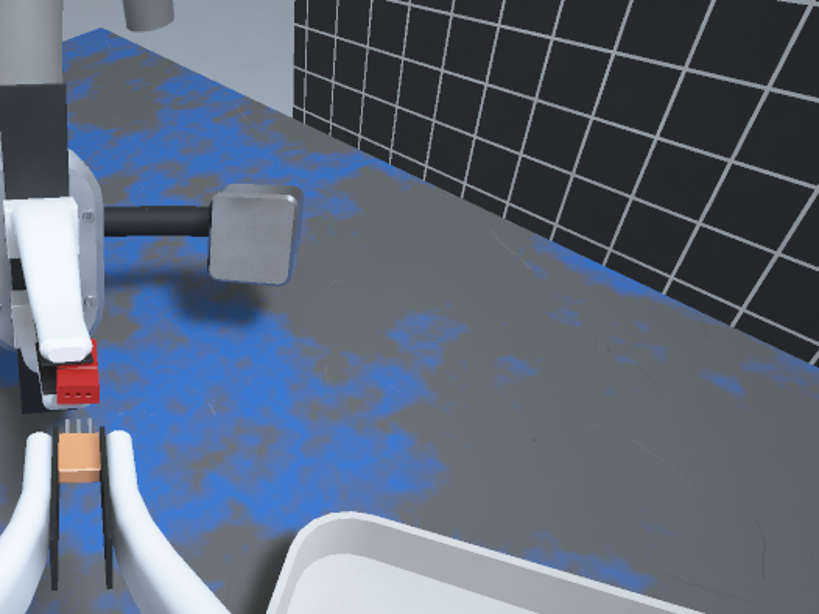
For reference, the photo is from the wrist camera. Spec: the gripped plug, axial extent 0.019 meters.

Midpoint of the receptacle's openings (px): (78, 394)
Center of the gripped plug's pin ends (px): (78, 420)
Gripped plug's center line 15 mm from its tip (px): (79, 462)
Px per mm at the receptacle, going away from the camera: 3.5
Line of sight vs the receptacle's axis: 33°
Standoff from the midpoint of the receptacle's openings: 10.5 mm
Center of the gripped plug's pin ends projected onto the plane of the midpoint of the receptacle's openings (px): (78, 394)

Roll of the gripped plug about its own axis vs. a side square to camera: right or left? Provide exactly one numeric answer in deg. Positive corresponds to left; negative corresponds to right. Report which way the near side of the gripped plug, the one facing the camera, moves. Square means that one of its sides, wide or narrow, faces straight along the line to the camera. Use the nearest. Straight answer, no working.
0

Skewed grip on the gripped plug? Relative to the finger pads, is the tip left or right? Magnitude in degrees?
0°

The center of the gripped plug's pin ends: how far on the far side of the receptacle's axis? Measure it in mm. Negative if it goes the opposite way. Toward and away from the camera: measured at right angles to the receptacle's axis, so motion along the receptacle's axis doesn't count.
0.0
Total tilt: 0°
